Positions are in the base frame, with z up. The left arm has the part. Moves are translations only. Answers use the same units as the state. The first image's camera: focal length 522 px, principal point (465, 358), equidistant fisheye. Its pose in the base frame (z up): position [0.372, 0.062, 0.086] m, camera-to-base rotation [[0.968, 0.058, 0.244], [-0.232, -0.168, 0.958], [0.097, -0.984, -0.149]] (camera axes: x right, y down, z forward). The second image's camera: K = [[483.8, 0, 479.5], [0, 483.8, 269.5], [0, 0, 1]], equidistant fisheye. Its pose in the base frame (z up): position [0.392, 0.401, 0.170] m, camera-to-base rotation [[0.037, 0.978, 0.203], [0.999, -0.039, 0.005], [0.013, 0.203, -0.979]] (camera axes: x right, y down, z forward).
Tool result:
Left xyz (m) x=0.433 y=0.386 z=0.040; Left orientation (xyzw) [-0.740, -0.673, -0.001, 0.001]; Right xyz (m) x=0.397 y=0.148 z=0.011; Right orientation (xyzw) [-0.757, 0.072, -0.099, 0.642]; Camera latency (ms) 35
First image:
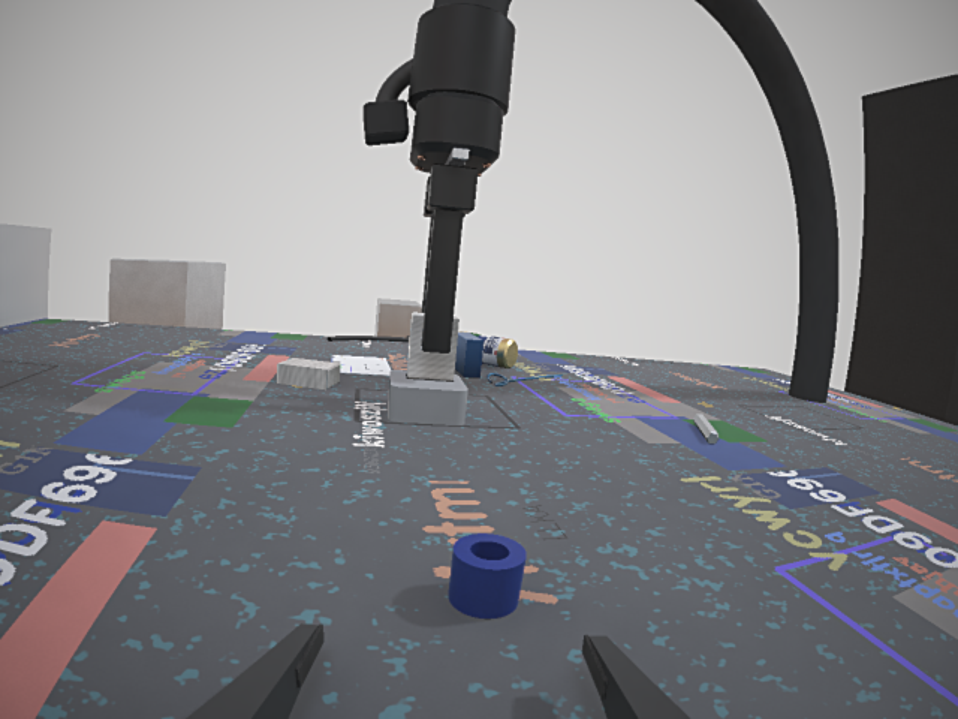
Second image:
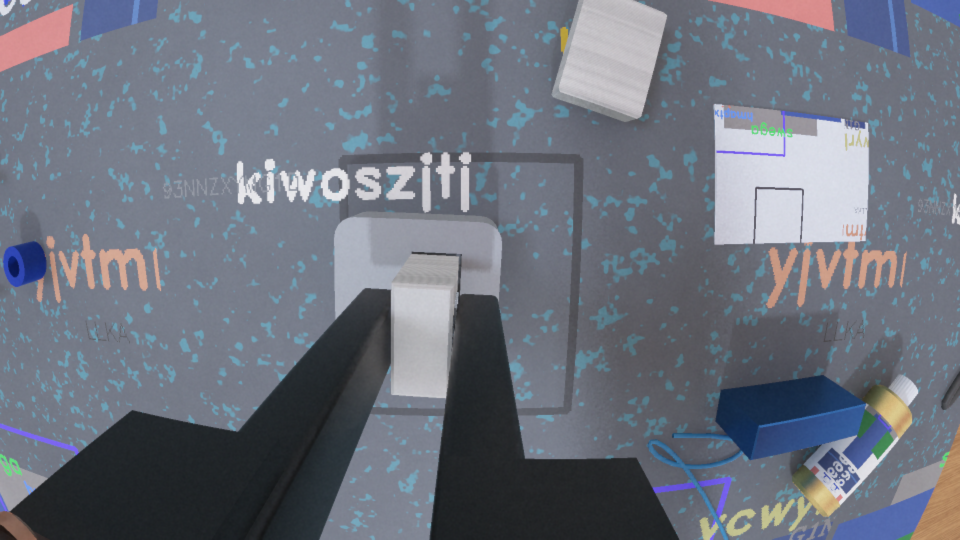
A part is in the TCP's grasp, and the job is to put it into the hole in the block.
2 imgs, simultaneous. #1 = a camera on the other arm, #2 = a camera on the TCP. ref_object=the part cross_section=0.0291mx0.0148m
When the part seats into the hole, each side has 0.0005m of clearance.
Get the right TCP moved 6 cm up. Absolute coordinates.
x=0.397 y=0.148 z=0.071

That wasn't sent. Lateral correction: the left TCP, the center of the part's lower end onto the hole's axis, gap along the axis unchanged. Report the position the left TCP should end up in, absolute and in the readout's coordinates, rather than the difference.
x=0.433 y=0.386 z=0.040
